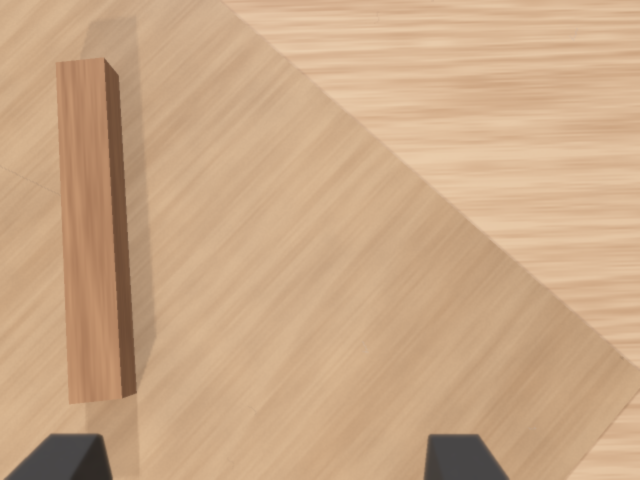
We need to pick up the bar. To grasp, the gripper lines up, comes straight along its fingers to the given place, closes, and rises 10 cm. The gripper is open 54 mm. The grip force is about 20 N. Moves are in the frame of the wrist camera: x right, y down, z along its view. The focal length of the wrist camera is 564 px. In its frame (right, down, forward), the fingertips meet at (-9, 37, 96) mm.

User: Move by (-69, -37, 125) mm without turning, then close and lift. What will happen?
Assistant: It's held firmly, and lifts cleanly.

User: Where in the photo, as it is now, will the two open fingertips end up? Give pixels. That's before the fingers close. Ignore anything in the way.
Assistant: (52, 240) and (189, 240)
